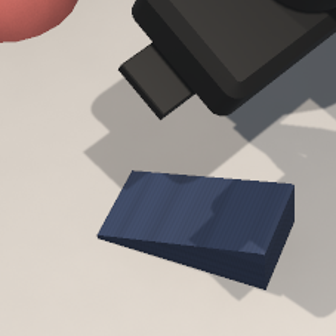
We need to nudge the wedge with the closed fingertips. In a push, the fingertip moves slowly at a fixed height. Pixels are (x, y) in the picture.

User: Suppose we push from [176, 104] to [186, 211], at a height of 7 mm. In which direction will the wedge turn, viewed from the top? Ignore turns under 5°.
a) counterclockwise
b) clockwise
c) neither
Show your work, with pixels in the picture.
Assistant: In the picture, it goes mostly down.
The center of mass is at [217, 224].
The push's line passes left of the center of mass.
Pushing down, left of the center of mass, turns it counterclockwise.
Answer: a
